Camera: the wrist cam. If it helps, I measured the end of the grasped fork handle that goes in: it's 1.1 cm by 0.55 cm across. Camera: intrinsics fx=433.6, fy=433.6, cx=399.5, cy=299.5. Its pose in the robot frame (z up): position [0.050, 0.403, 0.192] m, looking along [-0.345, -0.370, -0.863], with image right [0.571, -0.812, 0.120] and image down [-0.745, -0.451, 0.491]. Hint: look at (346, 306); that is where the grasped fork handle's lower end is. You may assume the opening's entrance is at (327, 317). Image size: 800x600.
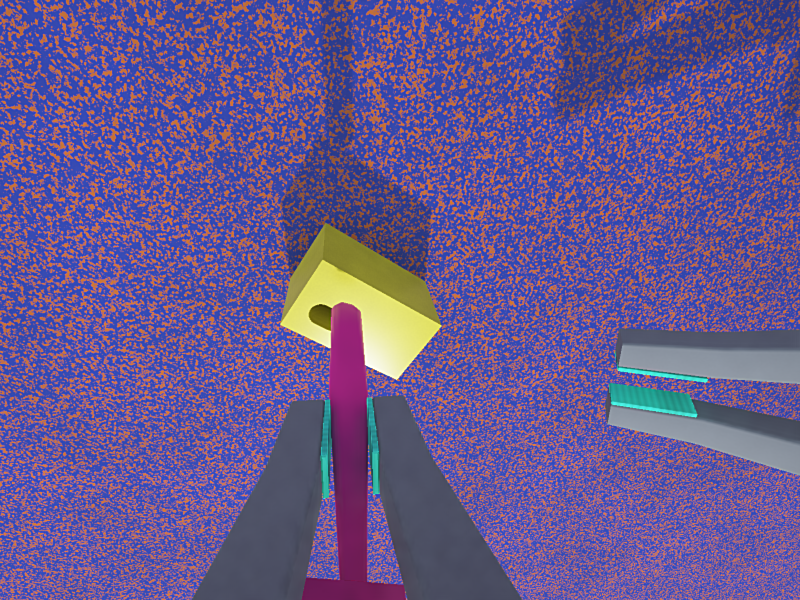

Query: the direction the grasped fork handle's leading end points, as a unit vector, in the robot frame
[0.00, 0.00, -1.00]
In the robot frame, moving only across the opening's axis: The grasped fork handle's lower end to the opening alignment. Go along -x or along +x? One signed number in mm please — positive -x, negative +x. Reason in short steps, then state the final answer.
Move right ≈ -7.3 mm, along [0.51, -0.86, 0.00]
Move to the far side ≈ 11.7 mm, along [-0.86, -0.51, 0.00]
x: -7.3 × 0.51 + 11.7 × -0.86 = -13.8 mm
Answer: 13.8
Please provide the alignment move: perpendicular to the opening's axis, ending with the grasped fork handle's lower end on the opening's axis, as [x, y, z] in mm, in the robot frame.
[-13.8, 0.3, 0.0]
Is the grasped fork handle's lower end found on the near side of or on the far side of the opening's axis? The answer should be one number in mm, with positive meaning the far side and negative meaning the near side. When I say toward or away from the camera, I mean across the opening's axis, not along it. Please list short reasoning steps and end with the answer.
Leading end at (346, 306), opening at (327, 317)
Gap along the axis ≈ 11.2 mm
Pushed straight in, it lands at (345, 292)
Its miss has a component of 25.6 px to the near side
Scale that way ≈ 2.18 px/mm
Offset = 25.6 / 2.18 = 11.7 mm
Answer: -11.7
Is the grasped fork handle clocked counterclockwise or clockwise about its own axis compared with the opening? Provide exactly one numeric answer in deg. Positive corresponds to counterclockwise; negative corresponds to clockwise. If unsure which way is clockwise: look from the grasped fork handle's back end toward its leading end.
15
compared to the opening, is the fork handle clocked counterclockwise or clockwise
counterclockwise
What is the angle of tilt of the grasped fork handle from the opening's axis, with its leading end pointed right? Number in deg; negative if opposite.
0
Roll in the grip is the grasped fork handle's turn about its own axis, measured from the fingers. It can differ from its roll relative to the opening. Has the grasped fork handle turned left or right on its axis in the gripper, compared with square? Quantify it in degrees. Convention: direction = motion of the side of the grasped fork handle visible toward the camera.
18 degrees right
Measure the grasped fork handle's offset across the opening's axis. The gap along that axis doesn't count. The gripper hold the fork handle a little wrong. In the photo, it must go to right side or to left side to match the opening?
Left side
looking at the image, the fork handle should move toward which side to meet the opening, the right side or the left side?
the left side
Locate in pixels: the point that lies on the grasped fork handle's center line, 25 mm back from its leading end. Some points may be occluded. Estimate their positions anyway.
(347, 346)
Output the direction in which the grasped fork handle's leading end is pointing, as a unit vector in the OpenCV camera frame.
[-0.12, -0.49, 0.86]
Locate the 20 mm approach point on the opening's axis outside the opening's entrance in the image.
(325, 346)
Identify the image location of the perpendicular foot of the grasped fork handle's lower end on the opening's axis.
(326, 333)
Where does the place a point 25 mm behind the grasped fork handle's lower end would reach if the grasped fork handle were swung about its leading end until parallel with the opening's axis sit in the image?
(347, 346)
